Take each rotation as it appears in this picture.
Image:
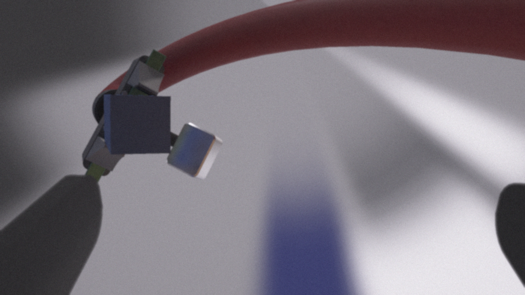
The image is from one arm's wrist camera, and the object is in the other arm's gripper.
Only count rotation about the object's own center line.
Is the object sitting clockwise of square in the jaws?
No

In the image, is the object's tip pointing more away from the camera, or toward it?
Toward
